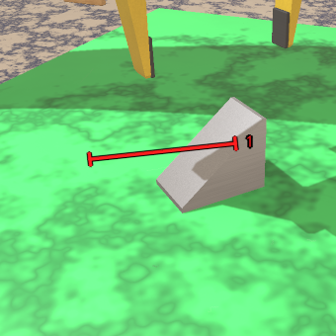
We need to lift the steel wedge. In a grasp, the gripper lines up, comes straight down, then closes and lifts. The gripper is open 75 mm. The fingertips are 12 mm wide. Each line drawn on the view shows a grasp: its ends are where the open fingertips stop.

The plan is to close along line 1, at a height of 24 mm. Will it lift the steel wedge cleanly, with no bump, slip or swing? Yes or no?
No
